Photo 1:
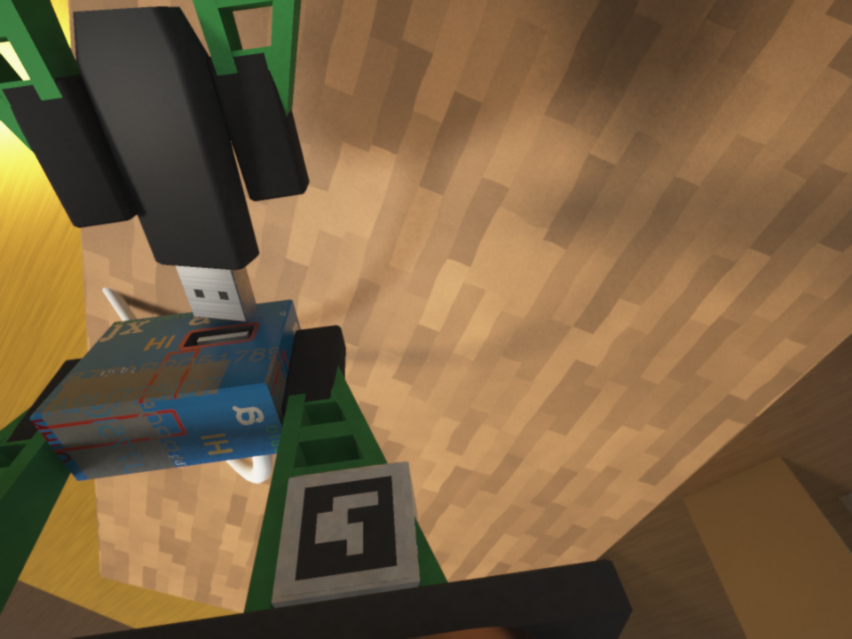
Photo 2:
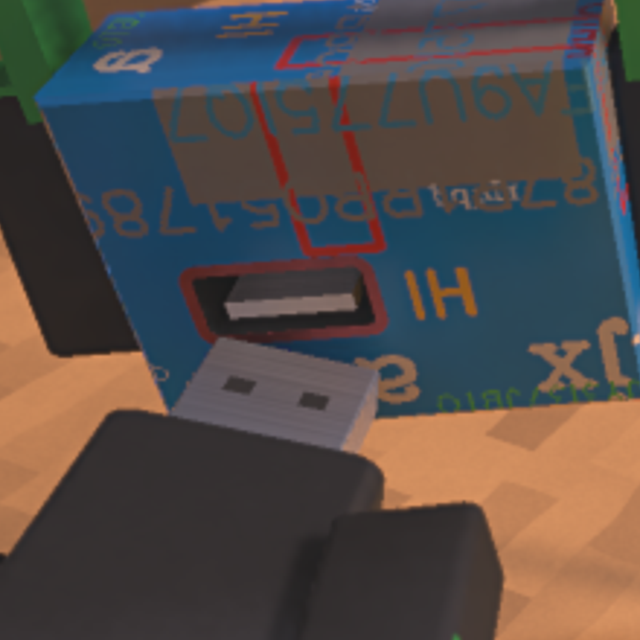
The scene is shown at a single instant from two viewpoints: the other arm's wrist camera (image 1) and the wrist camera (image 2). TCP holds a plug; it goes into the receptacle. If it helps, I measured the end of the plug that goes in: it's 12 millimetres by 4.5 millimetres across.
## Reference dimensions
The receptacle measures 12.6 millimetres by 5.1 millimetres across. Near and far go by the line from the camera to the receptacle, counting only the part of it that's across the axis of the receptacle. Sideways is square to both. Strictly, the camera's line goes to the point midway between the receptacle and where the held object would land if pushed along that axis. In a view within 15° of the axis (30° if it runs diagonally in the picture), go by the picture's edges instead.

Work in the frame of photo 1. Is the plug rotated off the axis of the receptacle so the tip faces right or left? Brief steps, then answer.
Tip at [226, 313]
50 mm back along its center line: [129, 16]
If it were straight, that would be at [113, 17]
The difference has a component of 15.1 px right
At about 7.82 px/mm, that's 15.1 / 7.82 = 1.9 mm
Its back end leans asin(1.9 / 50) = 2° that way, so its tip points left
Answer: left

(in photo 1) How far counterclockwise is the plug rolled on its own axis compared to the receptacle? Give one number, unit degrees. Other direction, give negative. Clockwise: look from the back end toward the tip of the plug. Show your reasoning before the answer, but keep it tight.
Across its tip, its midline runs from [200, 310] to [253, 316]
Matched to the receptacle, that would run from [195, 316] to [256, 310]
So it's rolled about 18° clockwise
Answer: -18

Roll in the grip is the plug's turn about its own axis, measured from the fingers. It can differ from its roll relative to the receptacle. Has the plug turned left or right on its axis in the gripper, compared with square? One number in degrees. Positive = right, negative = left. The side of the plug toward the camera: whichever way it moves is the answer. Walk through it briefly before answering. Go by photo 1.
Across its tip, its midline runs from [200, 310] to [253, 316]
Square in the fingers, that would run from [195, 316] to [256, 310]
So it's rolled about 20° left
Answer: -20

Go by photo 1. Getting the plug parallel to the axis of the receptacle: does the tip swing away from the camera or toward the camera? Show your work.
If it were straight, the plug would be seen about 64° from end-on
It's seen about 61° from end-on
Its back end leans 64 - 61 = 3° toward the camera, so its tip points away from the camera
Answer: toward

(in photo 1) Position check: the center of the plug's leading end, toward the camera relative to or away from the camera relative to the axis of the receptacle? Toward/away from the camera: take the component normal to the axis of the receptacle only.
away
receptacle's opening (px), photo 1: [220, 335]
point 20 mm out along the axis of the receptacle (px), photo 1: [181, 239]
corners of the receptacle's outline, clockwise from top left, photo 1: [191, 332], [255, 324], [249, 339], [182, 347]
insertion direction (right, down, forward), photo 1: [0.09, 0.84, 0.54]
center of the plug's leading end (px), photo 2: [298, 375]
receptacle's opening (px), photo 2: [285, 301]
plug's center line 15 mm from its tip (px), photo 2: [234, 494]
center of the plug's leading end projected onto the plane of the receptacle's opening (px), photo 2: [303, 364]
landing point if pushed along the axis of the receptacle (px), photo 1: [228, 320]
